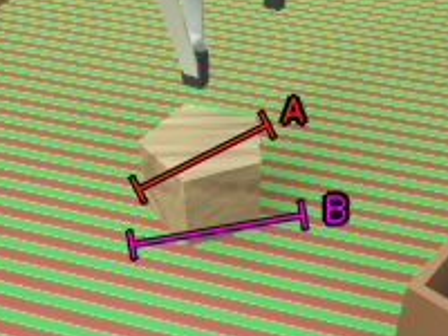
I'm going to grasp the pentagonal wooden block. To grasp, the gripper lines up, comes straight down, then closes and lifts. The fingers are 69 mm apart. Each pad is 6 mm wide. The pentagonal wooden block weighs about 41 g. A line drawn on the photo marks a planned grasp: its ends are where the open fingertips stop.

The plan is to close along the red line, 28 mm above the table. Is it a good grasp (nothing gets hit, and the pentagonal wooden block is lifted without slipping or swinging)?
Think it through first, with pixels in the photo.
Open fingertips: (138, 189) and (267, 124)
Way in: clear.
The fingers overlap it by 9 mm from their tips.
Width at the pads: 49 mm
Once gripped, the pads press on it head-on.
Weight: about 41 g
Center of mass: (206, 173), 4 mm horizontally from the middle of where it's gripped
The pads can hold that.
Answer: Yes.
